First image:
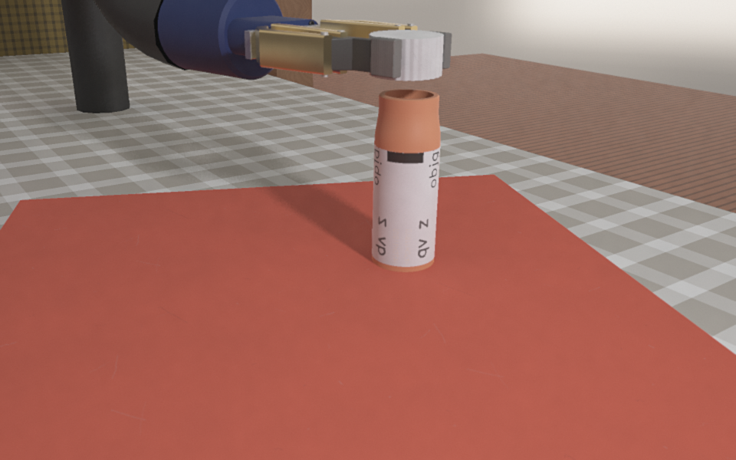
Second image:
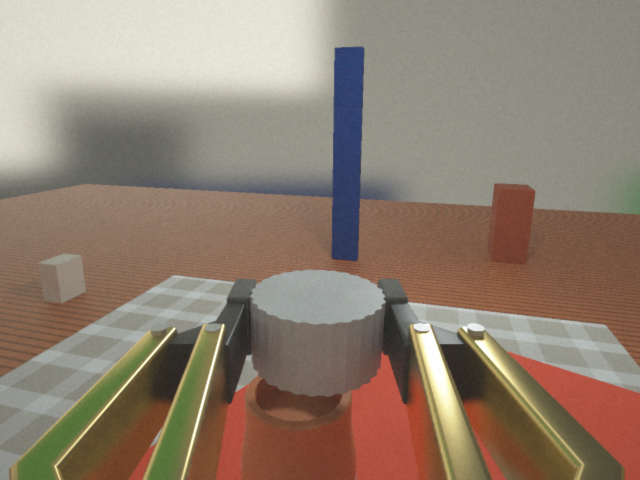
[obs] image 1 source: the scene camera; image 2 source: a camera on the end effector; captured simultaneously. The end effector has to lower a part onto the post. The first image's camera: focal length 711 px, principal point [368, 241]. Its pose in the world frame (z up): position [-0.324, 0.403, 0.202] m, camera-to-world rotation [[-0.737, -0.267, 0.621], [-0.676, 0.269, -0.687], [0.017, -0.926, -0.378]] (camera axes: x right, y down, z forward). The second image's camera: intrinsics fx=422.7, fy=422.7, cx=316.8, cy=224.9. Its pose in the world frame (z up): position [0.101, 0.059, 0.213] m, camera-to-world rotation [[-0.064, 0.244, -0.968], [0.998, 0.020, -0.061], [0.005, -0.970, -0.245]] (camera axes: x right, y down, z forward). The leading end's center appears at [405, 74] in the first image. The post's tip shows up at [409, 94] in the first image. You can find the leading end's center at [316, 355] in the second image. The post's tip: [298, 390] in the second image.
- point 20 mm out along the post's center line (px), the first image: [410, 62]
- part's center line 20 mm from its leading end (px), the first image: [406, 41]
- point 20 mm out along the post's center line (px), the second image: [298, 341]
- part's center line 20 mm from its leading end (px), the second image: [317, 304]
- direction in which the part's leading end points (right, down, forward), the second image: [-0.03, 0.97, 0.25]
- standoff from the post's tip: 13.6 mm
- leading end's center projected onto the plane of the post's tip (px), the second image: [316, 389]
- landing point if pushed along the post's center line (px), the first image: [404, 95]
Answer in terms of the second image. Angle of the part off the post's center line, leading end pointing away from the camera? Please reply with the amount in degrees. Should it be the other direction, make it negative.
0
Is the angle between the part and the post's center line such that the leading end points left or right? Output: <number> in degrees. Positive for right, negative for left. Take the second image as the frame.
-1
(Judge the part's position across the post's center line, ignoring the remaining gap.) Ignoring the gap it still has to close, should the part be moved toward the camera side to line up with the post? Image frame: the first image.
No
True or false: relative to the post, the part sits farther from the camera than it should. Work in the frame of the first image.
False
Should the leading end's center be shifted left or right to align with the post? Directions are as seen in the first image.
right
